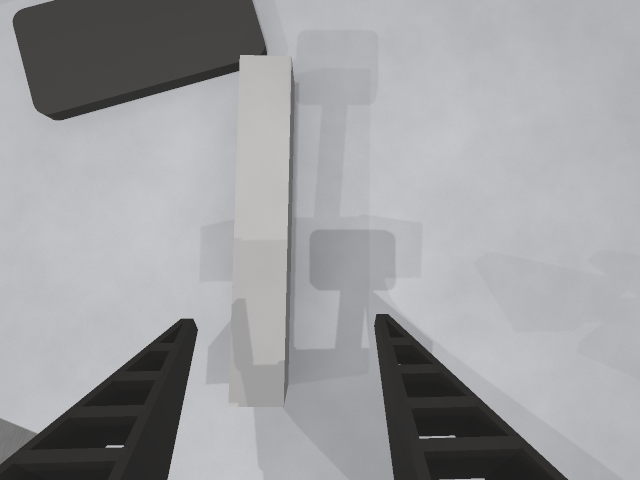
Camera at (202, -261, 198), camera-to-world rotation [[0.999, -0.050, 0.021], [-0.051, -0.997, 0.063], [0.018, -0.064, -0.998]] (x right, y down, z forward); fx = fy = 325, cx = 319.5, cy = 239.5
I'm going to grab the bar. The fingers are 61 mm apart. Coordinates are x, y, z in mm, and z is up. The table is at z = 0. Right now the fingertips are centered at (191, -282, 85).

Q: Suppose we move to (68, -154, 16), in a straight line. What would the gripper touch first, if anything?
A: Nothing

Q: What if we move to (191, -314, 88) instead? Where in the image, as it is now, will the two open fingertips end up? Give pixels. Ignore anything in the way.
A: (195, 427) and (382, 421)

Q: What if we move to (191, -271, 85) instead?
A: (194, 292) and (373, 288)

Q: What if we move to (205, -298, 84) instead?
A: (239, 371) and (418, 367)
